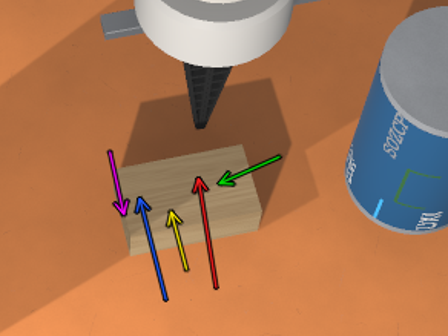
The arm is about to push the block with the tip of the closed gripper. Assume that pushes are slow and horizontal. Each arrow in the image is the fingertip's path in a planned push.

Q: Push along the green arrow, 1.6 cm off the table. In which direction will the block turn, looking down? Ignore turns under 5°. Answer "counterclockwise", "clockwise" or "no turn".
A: no turn
